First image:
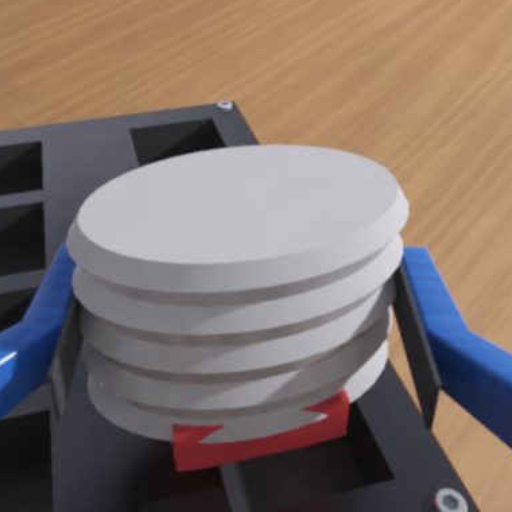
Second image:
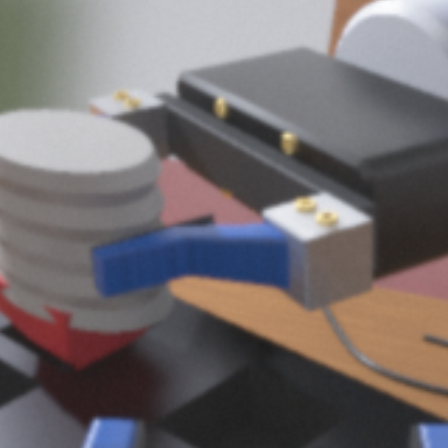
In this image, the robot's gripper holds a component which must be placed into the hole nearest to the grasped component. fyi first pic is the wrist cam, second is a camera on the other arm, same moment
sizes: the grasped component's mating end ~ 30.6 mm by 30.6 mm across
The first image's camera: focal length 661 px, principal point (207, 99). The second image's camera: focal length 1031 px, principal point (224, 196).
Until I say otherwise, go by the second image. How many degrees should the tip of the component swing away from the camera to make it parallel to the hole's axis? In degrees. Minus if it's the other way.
0
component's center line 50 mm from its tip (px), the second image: (63, 151)
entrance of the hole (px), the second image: (77, 326)
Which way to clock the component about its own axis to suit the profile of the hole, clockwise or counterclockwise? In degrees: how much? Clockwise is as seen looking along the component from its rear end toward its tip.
counterclockwise, 1 deg
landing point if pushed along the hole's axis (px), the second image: (87, 343)
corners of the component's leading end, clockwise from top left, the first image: (184, 382), (272, 365), (303, 446), (203, 468)
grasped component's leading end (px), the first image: (240, 413)
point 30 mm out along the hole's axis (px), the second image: (64, 221)
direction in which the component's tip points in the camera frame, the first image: [0.02, 0.89, 0.46]
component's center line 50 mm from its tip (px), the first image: (241, 211)
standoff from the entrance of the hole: 1.6 mm
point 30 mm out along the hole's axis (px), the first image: (294, 313)
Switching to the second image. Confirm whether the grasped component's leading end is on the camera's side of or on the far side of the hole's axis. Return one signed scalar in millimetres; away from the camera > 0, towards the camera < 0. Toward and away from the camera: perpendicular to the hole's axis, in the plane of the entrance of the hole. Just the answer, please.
-9.3
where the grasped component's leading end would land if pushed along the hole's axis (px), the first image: (240, 418)
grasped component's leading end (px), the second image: (87, 338)
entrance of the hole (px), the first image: (287, 424)
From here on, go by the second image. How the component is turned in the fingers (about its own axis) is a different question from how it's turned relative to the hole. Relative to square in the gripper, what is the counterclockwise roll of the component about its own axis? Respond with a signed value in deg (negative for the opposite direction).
15
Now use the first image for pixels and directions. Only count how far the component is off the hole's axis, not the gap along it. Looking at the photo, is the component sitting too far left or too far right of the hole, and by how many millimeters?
Too far left, 9.5 mm
